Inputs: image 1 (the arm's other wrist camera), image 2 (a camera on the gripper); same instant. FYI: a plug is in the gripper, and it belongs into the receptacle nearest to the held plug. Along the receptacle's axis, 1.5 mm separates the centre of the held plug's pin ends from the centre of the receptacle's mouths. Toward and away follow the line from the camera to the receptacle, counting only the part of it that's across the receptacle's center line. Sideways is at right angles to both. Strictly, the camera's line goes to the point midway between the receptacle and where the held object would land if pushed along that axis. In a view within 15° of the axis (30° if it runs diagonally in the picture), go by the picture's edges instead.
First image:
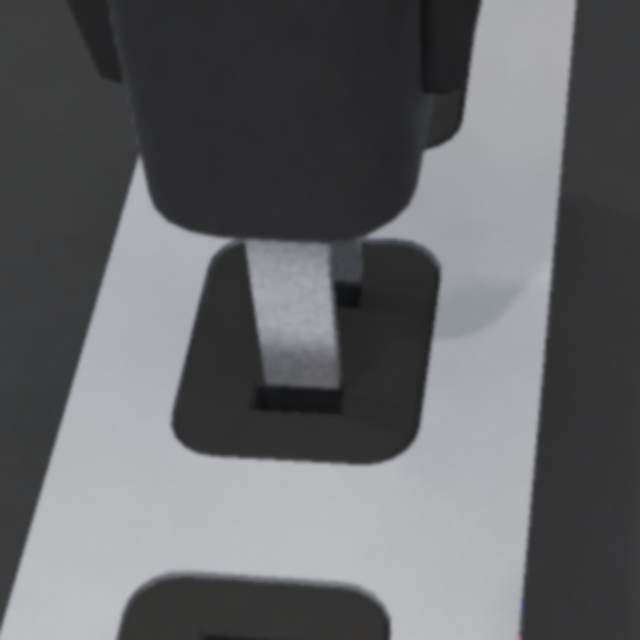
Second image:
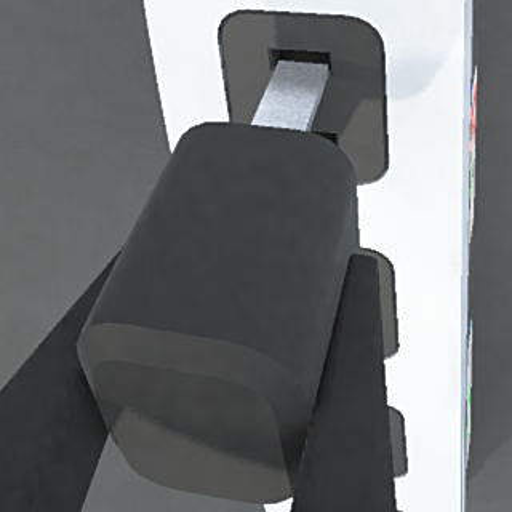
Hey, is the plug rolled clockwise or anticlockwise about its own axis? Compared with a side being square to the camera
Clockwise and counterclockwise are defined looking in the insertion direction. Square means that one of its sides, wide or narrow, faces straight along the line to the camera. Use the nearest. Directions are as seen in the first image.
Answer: clockwise

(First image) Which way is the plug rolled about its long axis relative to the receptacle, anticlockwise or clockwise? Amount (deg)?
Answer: 1° clockwise

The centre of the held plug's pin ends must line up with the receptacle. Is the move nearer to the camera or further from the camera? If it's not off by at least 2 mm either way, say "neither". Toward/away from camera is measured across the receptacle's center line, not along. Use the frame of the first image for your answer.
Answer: neither

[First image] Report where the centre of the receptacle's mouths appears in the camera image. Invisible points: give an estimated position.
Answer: (309, 343)

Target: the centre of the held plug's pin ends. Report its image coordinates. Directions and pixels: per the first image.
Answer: (315, 328)

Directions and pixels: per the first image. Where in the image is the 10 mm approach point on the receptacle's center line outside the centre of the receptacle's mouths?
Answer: (299, 254)

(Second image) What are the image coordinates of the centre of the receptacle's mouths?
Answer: (304, 102)

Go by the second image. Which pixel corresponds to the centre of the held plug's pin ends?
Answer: (307, 107)

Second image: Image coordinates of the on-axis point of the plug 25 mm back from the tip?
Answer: (260, 239)

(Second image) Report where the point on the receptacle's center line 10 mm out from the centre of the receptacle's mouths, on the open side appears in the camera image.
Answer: (287, 148)

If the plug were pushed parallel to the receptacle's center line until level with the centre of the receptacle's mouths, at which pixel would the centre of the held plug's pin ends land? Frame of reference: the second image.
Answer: (309, 100)

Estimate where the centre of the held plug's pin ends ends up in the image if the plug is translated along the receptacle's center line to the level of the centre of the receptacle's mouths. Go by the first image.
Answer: (316, 341)

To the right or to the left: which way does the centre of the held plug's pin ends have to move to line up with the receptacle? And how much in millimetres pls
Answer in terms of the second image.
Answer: 0.5 mm left
